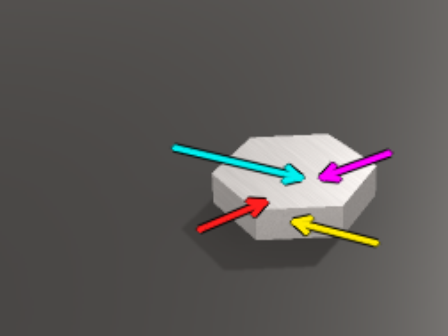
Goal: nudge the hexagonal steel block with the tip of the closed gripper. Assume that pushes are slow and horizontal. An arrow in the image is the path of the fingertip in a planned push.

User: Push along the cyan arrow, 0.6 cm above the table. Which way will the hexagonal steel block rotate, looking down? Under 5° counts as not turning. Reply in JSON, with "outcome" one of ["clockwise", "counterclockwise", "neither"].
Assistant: {"outcome": "clockwise"}
